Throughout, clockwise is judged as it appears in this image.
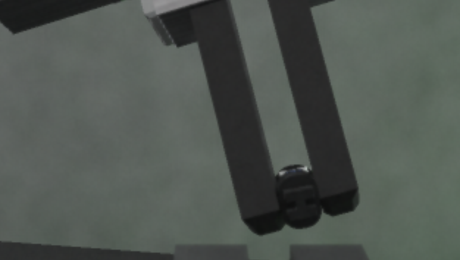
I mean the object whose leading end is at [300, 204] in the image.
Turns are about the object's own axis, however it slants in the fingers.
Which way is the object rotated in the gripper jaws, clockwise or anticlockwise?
clockwise
